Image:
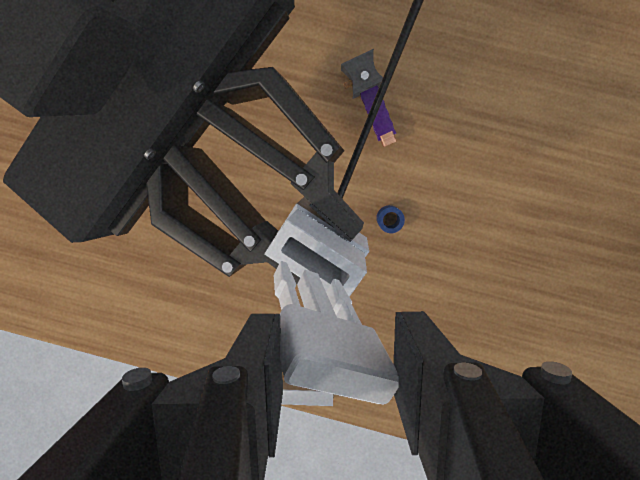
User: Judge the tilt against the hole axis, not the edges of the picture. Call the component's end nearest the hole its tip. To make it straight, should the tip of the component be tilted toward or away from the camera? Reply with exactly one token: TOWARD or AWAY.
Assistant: AWAY
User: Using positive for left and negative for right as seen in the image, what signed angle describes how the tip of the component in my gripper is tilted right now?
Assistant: 20°
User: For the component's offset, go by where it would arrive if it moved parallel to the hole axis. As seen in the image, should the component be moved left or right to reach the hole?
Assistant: Right
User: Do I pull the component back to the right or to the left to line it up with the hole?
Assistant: right
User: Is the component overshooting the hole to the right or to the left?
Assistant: left
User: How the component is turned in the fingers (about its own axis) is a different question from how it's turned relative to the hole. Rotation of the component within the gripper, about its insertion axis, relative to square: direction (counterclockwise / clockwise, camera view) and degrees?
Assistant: clockwise, 27°
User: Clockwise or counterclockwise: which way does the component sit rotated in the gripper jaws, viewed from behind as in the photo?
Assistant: Clockwise
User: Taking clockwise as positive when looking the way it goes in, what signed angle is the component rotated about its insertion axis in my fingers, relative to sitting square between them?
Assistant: 27°
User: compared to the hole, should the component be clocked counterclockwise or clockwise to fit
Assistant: clockwise
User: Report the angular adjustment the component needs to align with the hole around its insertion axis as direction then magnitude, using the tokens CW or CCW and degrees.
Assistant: CW 8
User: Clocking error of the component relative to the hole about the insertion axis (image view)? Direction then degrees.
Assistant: CCW 8 deg
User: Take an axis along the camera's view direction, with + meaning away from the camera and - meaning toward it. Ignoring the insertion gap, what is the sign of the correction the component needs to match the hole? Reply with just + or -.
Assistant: -
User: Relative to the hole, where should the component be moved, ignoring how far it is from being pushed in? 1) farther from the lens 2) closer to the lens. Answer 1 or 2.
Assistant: 2
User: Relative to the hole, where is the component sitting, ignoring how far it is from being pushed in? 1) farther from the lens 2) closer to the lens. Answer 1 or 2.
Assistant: 1
